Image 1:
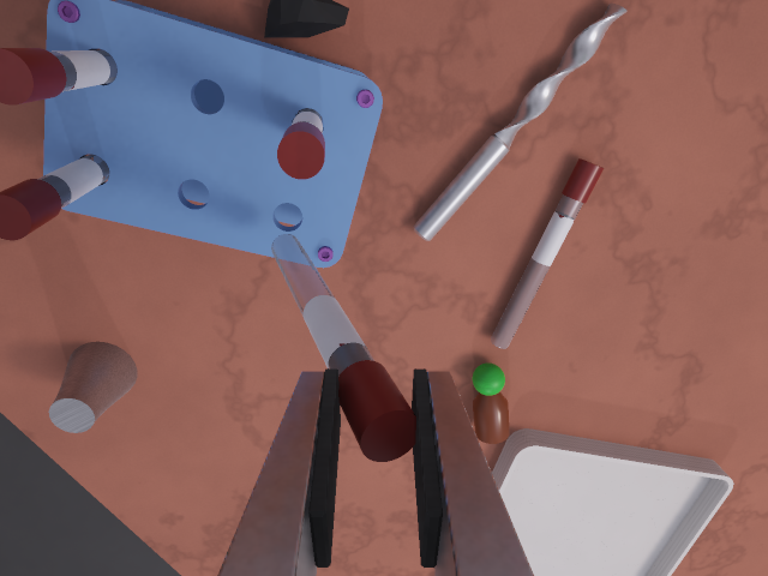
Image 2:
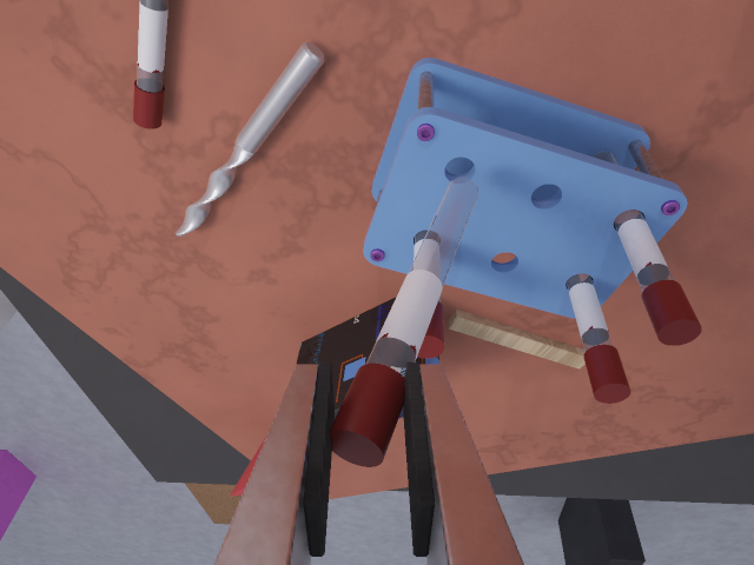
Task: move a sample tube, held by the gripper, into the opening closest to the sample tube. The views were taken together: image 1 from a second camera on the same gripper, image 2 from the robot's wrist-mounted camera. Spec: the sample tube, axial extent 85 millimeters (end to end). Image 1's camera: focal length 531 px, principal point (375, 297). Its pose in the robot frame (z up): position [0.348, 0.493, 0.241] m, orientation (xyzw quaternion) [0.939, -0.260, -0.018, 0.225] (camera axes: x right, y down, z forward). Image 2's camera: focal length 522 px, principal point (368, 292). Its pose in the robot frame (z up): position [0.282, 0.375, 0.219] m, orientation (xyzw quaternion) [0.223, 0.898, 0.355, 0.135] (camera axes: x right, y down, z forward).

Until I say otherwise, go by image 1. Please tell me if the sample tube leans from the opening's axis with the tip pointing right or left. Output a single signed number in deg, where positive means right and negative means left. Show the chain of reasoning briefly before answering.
Tip at (285, 246)
50 mm back along its center line: (331, 329)
If it were straight, that would be at (268, 329)
The difference has a component of 61.4 px right
At about 4.8 px/mm, that's 61.4 / 4.8 = 12.8 mm
Its tail end leans asin(12.8 / 50) = 15° that way, so its tip points left
Answer: -15
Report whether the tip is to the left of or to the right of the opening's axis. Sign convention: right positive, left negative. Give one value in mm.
1.1
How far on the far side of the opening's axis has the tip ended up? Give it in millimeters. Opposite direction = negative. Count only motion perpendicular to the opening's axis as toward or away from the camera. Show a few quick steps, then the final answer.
Image 1: tip at (285, 246), opening at (287, 217)
Image 2: tip at (463, 189), opening at (459, 170)
Let g be the gap along the axis, d the offset away from image 1's camera, and s the offset to the right in image 1
s ≈ 1.1 mm
In image 1 it looks 8.4 mm out along the axis: 0.3 g + 0.95 d - 0.01 s = 8.4
In image 2 it looks 5.2 mm out along the axis: 0.52 g - 0.77 d - 0.37 s = 5.2
Solving: g = 16.3 mm, d = 3.7 mm
Answer: 3.7
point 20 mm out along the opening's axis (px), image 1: (283, 238)
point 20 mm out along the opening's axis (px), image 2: (462, 209)
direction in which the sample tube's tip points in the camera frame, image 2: [0.34, -0.64, 0.69]
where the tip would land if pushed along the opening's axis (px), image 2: (461, 159)
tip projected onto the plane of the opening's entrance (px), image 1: (288, 229)
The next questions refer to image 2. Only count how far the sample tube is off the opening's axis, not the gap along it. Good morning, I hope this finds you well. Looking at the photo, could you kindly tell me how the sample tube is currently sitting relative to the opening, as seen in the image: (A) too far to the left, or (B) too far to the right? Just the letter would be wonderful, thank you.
B
